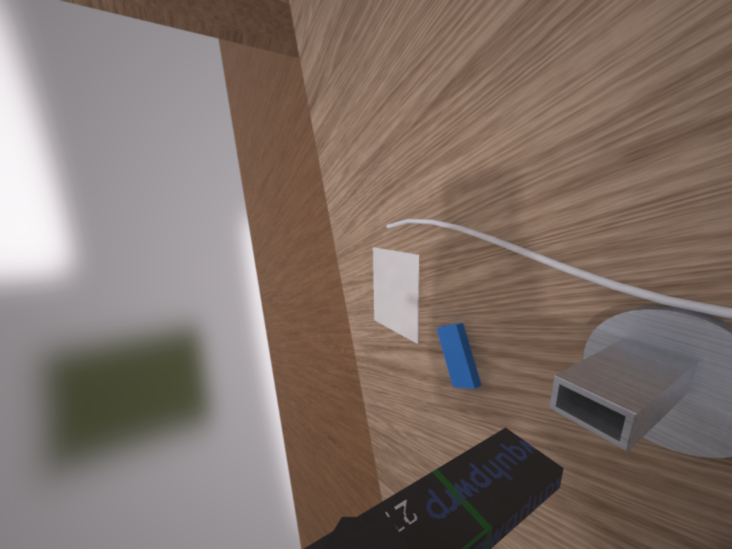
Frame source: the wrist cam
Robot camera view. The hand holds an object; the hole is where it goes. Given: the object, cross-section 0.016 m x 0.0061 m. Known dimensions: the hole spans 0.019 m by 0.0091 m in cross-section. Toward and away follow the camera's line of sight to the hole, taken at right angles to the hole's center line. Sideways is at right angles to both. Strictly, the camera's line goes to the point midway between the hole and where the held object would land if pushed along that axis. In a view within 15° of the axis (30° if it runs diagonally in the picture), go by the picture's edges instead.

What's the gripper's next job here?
It's lined up and straight, so slide it straight in.
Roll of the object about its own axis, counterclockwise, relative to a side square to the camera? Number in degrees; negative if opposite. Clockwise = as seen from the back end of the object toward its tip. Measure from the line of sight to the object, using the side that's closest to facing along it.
27
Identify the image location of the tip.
(531, 454)
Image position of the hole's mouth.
(587, 410)
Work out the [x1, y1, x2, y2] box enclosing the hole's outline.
[555, 383, 625, 441]
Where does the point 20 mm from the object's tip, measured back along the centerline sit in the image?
(482, 490)
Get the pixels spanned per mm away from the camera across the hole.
2.6
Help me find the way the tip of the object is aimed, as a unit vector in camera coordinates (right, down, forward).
[0.86, -0.12, 0.50]
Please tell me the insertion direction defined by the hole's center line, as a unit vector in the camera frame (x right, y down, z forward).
[0.86, -0.12, 0.50]
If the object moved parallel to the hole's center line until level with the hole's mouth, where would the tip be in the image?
(590, 412)
